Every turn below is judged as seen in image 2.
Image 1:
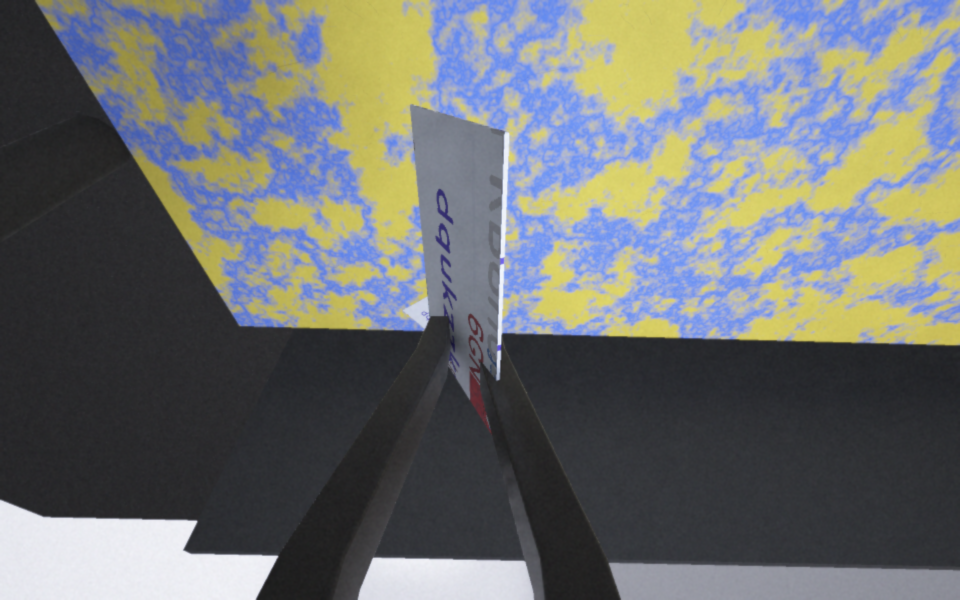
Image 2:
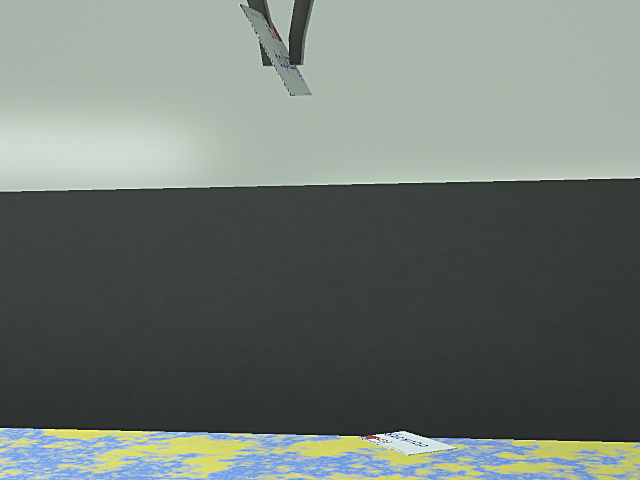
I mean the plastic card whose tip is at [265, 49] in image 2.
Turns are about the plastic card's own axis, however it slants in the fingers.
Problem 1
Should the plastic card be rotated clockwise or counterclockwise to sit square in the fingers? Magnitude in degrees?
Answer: clockwise, 28°

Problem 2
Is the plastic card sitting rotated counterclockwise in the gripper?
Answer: yes
